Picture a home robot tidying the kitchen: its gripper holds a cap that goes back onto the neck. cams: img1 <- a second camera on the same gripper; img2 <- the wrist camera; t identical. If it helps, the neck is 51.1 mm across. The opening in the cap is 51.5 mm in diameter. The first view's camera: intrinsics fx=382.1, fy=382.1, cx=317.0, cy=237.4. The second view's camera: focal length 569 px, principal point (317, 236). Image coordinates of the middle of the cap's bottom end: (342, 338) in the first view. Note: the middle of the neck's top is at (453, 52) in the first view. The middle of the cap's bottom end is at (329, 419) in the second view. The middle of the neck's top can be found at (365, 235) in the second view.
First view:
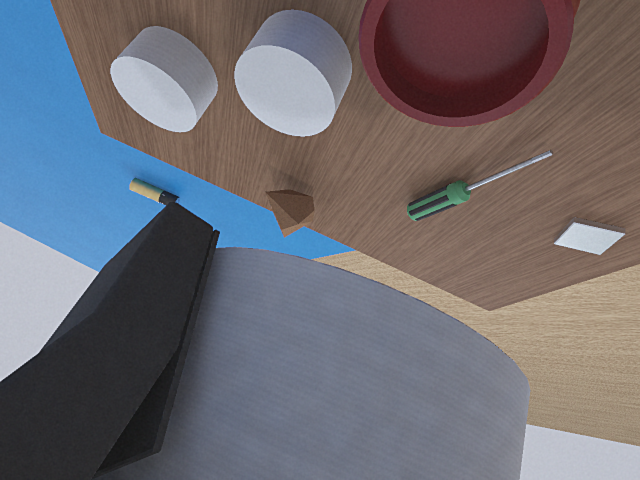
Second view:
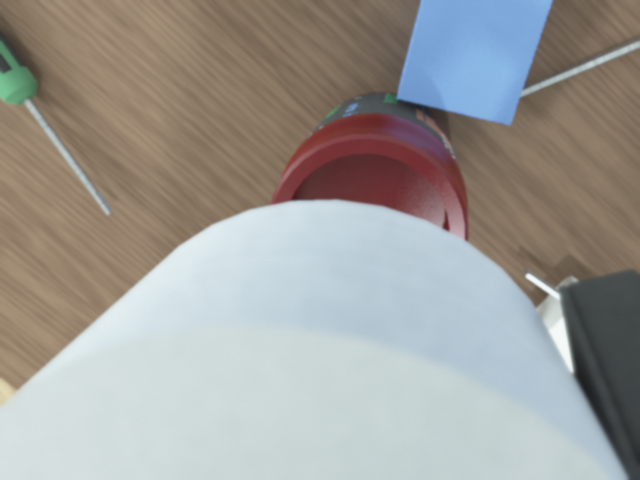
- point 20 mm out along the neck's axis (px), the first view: (438, 104)
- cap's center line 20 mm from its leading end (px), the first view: (296, 467)
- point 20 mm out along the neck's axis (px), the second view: (358, 266)
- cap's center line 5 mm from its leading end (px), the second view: (324, 446)
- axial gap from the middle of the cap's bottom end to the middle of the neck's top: 78.6 mm
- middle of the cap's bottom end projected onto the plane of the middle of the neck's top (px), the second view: (369, 217)
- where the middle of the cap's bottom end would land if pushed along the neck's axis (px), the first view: (434, 52)
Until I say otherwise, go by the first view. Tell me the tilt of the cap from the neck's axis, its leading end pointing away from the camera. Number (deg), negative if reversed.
0
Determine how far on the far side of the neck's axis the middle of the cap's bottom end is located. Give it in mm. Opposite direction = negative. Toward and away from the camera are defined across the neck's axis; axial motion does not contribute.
1.1
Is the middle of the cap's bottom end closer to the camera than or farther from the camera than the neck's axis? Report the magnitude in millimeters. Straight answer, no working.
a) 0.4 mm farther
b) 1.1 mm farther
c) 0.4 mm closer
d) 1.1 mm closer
b
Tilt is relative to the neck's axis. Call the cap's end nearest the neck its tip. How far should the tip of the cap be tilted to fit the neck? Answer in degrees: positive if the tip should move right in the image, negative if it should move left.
-2°
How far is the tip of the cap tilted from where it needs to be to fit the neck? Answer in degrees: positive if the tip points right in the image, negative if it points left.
+2°
